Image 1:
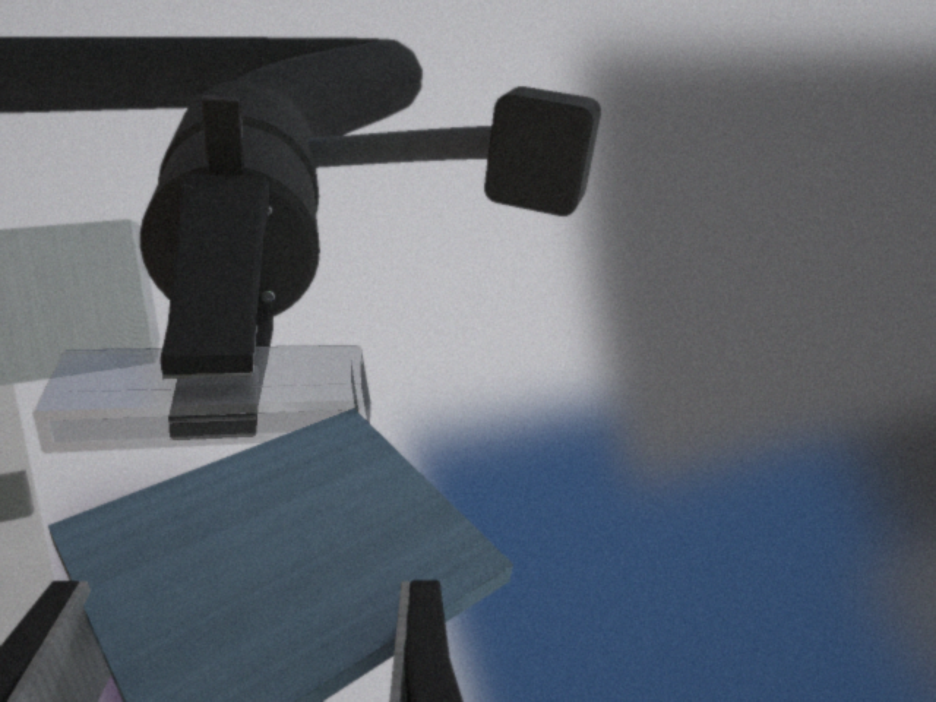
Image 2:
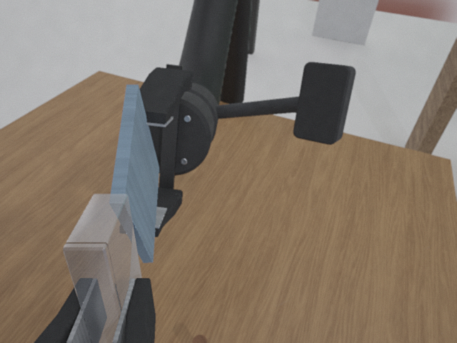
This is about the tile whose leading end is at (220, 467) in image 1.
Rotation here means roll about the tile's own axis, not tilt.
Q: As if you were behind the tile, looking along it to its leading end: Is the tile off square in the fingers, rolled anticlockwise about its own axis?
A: no
